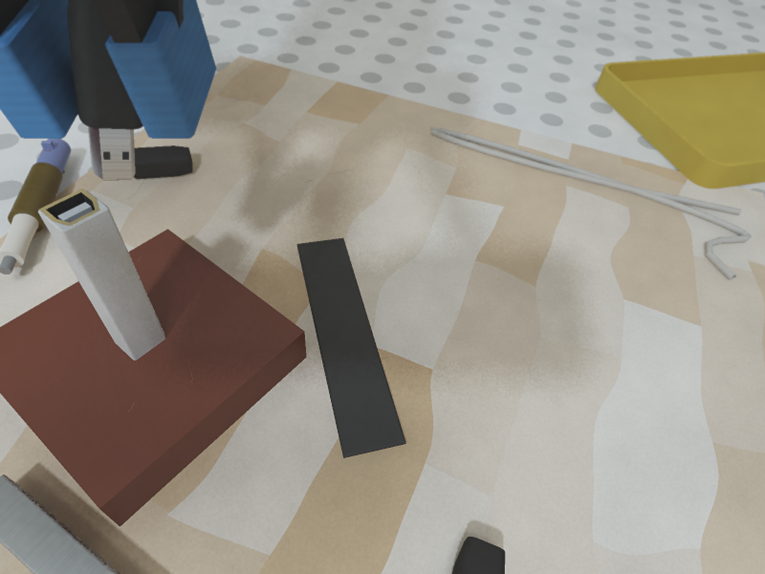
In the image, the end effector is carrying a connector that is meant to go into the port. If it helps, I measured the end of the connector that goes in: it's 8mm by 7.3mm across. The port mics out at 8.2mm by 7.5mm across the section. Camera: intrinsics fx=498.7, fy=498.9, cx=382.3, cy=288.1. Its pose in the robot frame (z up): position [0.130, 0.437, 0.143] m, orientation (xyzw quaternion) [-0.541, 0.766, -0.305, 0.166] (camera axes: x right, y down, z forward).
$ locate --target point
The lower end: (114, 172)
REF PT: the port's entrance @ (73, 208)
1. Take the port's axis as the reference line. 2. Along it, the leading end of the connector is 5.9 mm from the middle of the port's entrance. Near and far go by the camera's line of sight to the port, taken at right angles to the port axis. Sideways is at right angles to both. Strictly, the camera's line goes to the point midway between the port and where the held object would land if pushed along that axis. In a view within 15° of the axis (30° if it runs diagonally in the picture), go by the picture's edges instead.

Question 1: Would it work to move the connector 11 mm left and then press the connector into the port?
Not yet. Swing the connector's back end 16° left and 6° to the near side, pivoting on its lower end. Twist it 22° counterclockwise, as seen from its back end. Then make that move, and push it straight in.

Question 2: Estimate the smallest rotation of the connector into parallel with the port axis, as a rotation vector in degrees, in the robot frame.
[-14, -9, 0]

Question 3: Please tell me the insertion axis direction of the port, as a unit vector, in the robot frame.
[0.00, 0.00, -1.00]

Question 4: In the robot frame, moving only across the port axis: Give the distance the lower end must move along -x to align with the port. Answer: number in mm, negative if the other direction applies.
2

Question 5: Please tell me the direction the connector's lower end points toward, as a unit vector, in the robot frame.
[-0.15, 0.25, -0.96]

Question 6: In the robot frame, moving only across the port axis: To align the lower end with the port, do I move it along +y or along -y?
+y
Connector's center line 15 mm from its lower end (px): (110, 104)
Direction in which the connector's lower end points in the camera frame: [-0.25, 0.79, 0.57]
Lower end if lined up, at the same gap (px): (62, 186)
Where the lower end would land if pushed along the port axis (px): (123, 194)
